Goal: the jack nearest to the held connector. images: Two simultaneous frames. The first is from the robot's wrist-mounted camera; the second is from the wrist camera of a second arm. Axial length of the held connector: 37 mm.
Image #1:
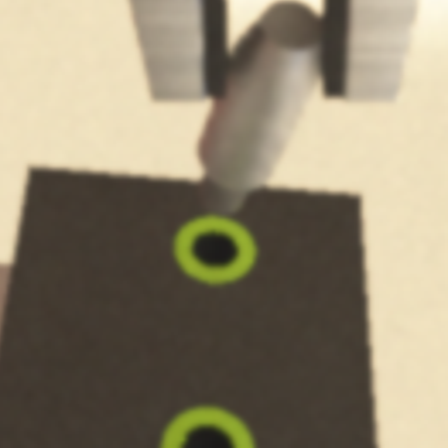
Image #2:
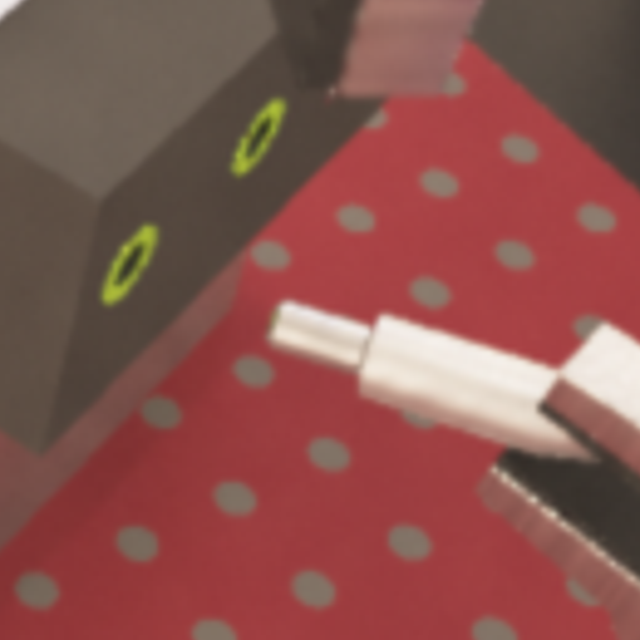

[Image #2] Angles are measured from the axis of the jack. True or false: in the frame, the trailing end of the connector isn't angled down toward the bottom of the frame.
True

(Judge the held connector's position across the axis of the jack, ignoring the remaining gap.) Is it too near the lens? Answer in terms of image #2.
No

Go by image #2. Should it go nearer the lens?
Yes

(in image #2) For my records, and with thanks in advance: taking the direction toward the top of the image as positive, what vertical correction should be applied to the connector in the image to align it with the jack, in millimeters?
-2.8 mm

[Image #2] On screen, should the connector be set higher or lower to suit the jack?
lower

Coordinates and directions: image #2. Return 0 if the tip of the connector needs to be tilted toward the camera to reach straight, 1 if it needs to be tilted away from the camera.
1

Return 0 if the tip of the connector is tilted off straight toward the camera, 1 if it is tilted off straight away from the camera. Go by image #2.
0

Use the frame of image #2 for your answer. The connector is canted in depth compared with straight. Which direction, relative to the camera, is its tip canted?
Toward the camera
